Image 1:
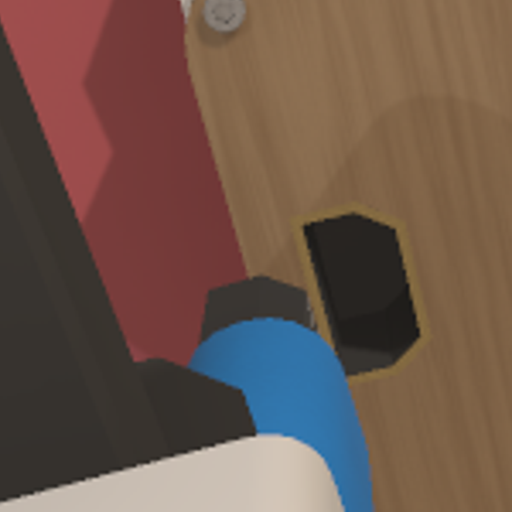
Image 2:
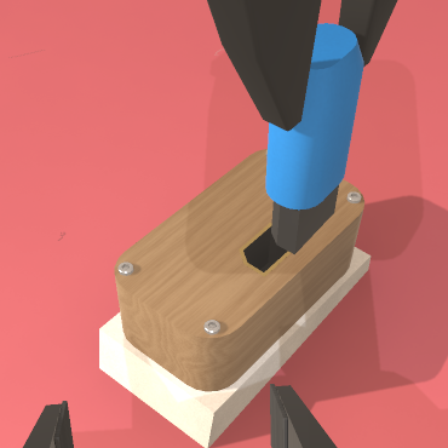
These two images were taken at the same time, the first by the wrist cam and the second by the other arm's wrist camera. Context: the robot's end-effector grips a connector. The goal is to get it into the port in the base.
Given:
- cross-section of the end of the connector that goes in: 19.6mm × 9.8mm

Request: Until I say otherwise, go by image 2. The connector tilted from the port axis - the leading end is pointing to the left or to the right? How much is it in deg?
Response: Right, 1°
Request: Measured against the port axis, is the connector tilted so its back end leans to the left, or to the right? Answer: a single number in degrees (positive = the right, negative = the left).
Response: -1
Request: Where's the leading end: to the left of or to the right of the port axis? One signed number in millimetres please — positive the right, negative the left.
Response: 7.5
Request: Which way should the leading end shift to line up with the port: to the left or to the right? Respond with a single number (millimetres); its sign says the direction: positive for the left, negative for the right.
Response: 7.5
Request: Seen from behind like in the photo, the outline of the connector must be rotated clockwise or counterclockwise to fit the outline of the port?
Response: clockwise
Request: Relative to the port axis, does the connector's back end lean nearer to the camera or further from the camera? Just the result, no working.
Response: Nearer
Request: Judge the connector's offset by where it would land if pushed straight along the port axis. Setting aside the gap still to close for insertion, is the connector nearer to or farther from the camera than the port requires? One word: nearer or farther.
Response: nearer
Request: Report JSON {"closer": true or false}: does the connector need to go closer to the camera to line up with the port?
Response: {"closer": false}
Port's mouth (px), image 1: (365, 293)
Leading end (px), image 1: (280, 358)
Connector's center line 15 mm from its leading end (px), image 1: (277, 420)
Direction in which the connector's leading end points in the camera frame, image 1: [0.02, -0.43, 0.90]
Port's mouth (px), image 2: (271, 245)
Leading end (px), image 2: (300, 226)
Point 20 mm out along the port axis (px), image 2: (276, 193)
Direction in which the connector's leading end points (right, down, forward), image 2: [0.00, 0.55, 0.84]
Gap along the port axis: 15.2 mm
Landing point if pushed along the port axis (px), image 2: (294, 264)
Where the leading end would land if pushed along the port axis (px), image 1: (280, 301)
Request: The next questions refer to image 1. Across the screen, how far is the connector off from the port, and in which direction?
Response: 9.9 mm to the left
